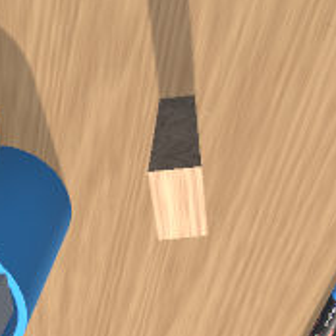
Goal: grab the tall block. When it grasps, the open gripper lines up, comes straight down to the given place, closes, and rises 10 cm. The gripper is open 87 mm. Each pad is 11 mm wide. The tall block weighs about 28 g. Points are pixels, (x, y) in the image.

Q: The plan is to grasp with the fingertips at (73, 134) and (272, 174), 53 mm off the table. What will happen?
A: It's held firmly, and lifts cleanly.
